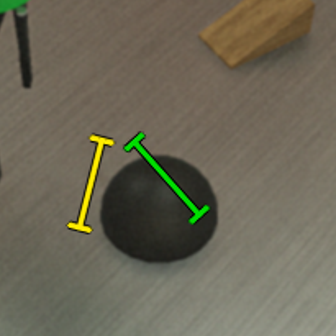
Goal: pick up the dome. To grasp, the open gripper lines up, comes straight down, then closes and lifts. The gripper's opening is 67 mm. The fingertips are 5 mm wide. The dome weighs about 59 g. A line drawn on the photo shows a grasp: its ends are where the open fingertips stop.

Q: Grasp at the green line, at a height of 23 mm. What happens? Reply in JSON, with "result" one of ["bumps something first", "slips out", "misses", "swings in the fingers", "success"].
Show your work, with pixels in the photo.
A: Open fingertips: (134, 142) and (199, 214)
Way in: clear.
The fingers overlap it by 13 mm from their tips.
They meet a corner or a slope.
That's too steep for friction to hold.
Answer: {"result": "slips out"}
